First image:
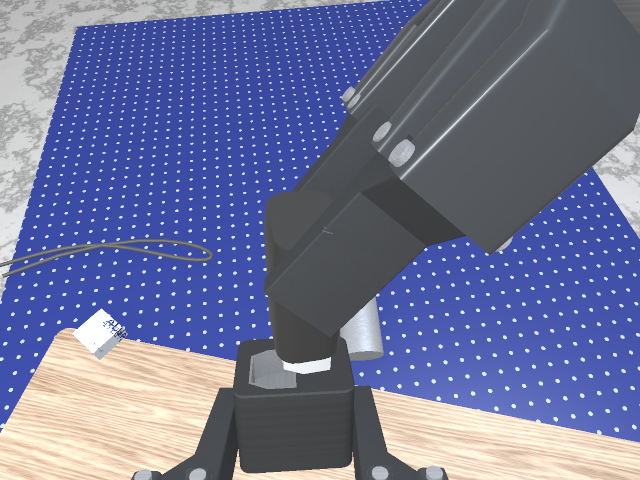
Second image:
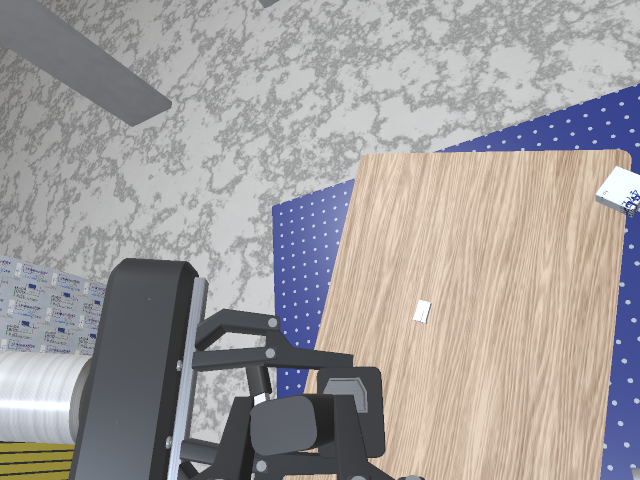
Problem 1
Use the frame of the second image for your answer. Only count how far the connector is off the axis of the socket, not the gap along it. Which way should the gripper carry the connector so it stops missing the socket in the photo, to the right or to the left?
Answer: It should carry it to the right.

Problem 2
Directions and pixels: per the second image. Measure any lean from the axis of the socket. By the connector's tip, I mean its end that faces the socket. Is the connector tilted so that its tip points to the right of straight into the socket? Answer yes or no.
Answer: yes

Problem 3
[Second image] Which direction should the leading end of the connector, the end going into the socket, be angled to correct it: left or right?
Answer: left

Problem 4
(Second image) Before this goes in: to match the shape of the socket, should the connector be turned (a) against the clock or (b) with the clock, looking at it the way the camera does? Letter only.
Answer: b

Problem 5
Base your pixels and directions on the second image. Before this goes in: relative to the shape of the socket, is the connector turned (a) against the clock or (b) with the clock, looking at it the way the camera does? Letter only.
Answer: a

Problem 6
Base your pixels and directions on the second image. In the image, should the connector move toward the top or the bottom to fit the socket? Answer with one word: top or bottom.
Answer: top

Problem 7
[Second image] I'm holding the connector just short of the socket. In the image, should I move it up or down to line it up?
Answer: up

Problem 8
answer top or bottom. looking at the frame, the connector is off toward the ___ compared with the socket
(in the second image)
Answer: bottom
